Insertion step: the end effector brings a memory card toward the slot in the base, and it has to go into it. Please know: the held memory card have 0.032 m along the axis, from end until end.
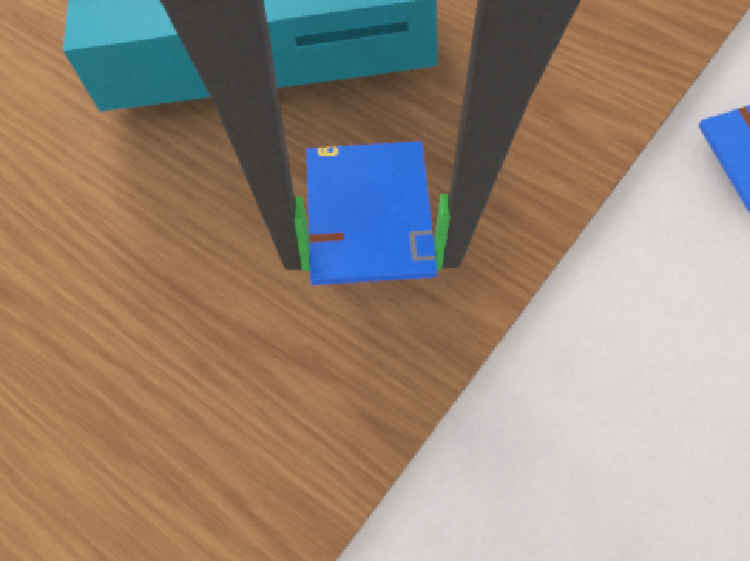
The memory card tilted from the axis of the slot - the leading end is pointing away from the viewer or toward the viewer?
Away
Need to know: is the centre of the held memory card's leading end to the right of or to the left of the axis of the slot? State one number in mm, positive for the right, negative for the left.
0.5
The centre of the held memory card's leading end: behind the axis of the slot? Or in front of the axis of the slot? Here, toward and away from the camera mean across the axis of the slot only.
Behind
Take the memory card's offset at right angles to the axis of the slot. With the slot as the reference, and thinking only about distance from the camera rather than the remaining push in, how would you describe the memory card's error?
Further from the camera than the target
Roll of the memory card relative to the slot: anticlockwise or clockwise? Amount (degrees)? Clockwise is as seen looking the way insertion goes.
4 deg clockwise
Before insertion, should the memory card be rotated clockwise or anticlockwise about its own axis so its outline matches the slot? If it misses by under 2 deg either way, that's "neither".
Anticlockwise
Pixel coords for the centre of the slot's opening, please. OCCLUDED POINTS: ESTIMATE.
(351, 35)
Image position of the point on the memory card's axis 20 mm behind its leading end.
(369, 227)
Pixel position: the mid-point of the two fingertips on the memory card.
(371, 260)
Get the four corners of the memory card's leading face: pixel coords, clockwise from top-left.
(306, 148), (421, 140), (421, 147), (307, 155)
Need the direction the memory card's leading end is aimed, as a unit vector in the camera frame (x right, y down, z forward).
[-0.04, -0.90, 0.44]
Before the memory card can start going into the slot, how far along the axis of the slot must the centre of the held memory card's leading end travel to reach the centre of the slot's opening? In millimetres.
27.4 mm
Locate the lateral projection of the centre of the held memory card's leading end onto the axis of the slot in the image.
(360, 136)
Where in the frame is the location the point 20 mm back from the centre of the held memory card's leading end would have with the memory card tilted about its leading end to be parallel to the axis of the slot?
(371, 229)
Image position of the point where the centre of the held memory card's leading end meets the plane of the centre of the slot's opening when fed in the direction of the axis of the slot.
(355, 47)
